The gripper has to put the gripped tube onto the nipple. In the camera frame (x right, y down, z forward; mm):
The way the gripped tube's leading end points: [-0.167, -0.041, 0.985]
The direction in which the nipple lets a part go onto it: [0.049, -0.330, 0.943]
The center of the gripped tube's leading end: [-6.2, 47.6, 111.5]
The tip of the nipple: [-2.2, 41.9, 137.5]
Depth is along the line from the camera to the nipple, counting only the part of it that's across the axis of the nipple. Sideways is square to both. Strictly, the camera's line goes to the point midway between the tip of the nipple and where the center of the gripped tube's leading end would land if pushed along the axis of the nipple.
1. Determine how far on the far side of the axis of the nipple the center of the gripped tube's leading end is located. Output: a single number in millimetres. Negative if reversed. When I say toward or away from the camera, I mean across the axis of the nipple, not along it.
-3

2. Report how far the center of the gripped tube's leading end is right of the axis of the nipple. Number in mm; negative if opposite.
-3

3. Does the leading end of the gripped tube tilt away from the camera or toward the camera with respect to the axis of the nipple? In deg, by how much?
18° away

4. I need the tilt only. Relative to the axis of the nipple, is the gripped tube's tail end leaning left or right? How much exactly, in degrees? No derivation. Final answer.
10° right
